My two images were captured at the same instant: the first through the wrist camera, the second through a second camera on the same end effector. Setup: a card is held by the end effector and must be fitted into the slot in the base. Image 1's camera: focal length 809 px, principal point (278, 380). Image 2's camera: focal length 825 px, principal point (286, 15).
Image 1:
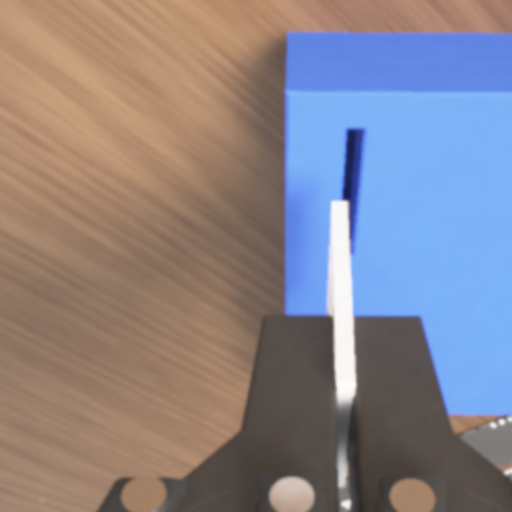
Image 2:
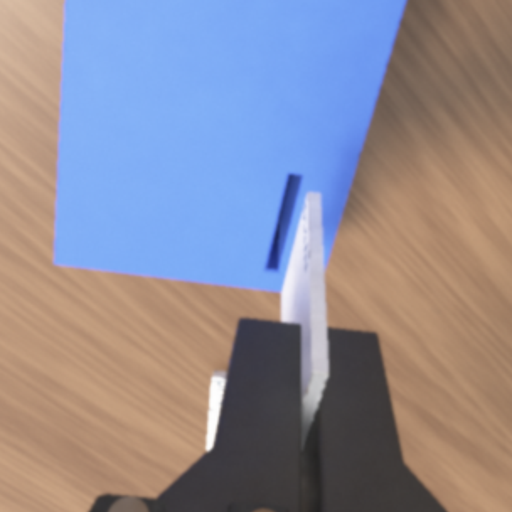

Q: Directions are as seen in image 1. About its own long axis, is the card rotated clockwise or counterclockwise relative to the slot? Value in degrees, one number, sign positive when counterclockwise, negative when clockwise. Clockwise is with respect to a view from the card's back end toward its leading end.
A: 0
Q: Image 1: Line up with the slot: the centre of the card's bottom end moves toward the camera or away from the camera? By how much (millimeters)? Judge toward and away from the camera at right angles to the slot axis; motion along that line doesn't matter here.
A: 5.0 mm toward
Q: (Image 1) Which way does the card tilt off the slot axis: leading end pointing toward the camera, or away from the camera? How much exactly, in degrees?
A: 0 degrees
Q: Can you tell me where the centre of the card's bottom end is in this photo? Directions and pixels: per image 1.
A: (336, 262)
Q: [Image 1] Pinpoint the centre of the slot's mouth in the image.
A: (349, 197)
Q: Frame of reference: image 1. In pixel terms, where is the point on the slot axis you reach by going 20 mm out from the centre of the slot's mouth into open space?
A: (354, 294)
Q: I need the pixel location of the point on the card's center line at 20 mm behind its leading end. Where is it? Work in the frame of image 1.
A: (339, 366)
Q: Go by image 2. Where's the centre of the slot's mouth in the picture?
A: (283, 225)
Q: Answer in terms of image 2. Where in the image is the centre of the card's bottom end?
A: (300, 243)
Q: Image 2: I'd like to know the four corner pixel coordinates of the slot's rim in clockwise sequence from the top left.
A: (288, 174), (303, 176), (278, 271), (265, 270)
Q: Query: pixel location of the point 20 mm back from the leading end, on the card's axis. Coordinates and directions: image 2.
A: (302, 348)
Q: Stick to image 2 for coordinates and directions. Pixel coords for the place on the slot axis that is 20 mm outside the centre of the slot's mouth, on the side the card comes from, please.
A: (282, 320)
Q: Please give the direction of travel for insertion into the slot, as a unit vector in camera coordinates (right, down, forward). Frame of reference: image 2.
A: [0.00, -0.53, 0.85]
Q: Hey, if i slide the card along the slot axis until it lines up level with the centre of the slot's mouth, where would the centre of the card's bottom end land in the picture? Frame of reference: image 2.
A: (300, 206)
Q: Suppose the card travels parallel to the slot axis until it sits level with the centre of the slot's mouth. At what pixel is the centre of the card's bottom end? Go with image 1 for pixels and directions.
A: (334, 223)
